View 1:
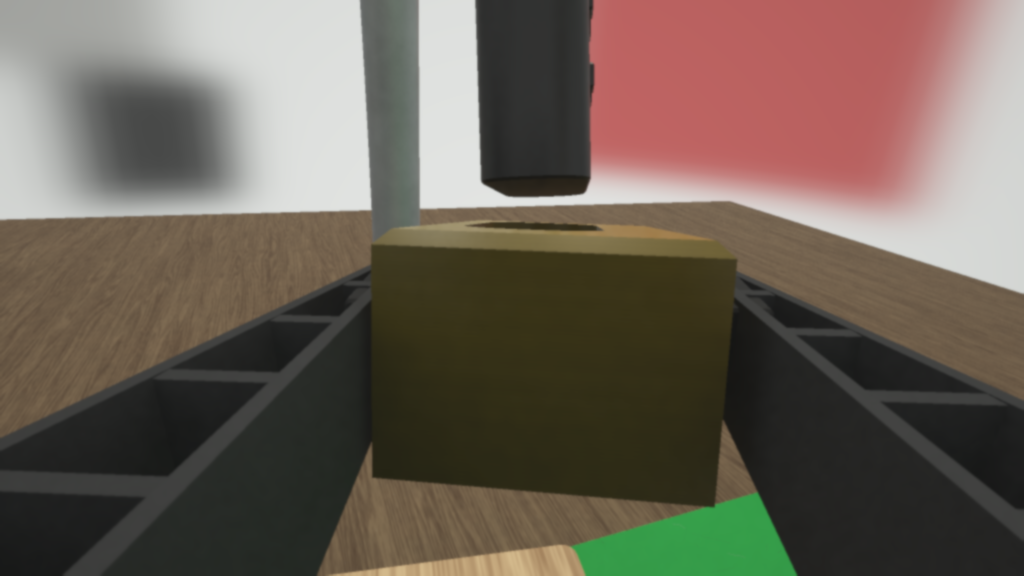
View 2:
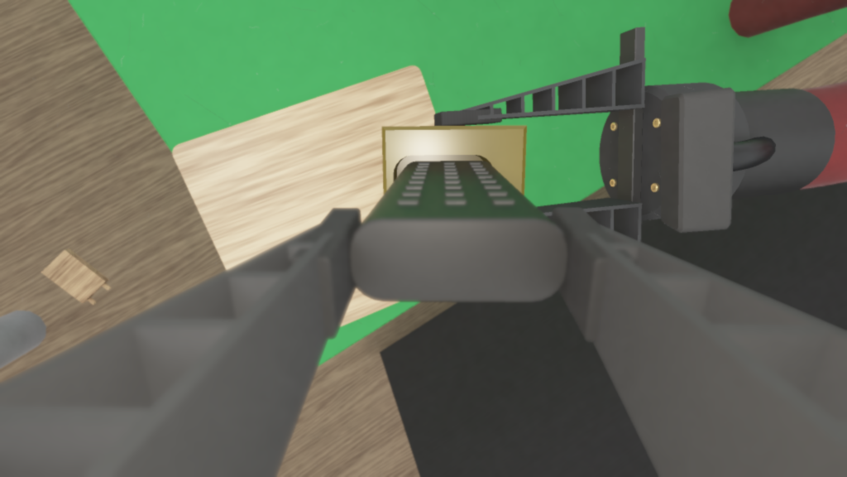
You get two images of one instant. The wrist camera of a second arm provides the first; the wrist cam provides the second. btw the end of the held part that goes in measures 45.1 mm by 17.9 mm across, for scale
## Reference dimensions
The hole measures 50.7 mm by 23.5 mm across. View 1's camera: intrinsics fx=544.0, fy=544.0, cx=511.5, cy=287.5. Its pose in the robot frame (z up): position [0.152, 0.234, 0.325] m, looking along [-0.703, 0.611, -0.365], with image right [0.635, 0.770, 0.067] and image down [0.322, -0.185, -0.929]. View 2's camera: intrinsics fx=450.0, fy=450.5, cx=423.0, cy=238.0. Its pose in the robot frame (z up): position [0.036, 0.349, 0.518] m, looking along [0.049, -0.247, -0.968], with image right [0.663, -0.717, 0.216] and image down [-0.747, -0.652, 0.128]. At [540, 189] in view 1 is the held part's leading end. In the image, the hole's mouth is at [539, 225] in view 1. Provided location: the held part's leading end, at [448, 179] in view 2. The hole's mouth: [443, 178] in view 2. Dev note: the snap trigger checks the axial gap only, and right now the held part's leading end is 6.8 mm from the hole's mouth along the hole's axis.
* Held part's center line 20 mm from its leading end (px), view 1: [538, 81]
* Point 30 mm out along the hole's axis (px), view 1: [545, 65]
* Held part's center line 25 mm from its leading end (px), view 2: [449, 186]
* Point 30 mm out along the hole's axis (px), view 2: [446, 183]
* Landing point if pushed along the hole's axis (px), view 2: [448, 178]
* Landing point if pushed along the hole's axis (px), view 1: [539, 225]
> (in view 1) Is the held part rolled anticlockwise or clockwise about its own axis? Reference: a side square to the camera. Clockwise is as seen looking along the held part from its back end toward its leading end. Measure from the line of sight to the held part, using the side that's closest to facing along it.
Clockwise
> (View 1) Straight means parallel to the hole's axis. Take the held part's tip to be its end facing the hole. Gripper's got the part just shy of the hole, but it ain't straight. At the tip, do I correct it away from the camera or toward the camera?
Away
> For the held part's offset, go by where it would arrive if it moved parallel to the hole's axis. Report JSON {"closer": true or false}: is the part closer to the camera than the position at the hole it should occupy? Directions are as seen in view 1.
{"closer": true}
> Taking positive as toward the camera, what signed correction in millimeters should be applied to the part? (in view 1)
-2.2 mm
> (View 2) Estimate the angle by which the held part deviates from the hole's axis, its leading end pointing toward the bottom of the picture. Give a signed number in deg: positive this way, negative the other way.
-4
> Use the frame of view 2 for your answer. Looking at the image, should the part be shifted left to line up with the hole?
Yes
